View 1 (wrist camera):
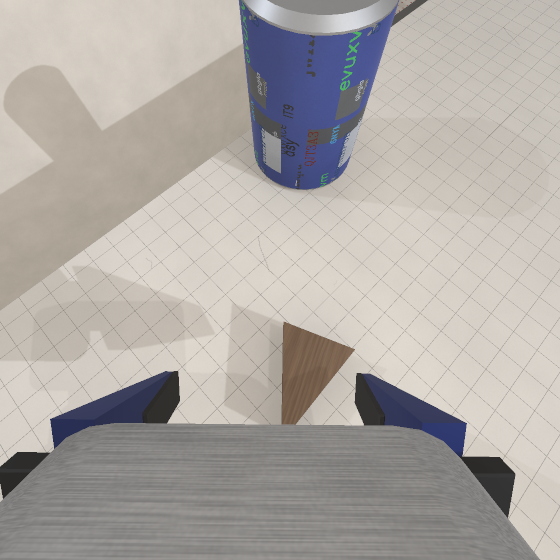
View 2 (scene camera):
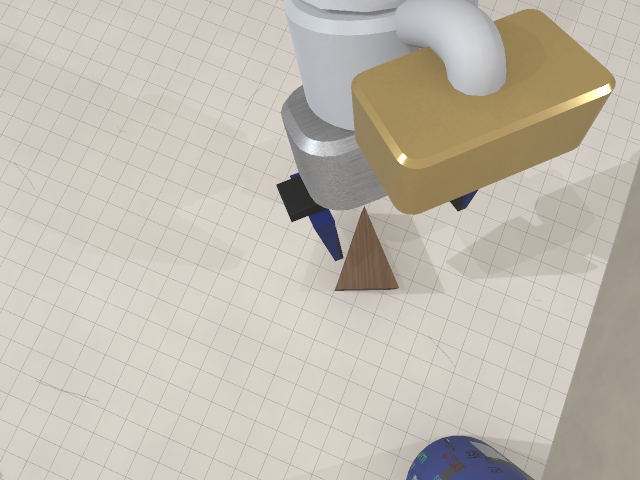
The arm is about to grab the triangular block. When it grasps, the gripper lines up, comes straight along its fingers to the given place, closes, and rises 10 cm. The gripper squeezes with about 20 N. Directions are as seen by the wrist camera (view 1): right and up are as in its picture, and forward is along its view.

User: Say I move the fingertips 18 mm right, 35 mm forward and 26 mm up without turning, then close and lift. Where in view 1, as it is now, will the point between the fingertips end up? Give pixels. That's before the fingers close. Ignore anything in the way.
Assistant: (302, 315)

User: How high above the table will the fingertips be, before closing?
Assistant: 29 mm

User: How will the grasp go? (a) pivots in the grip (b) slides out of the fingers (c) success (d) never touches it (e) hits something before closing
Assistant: d

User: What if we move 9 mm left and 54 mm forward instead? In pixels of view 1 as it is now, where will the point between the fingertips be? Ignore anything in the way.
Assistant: (257, 354)

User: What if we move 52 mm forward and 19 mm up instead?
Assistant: (271, 324)

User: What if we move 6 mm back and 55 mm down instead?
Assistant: (266, 531)
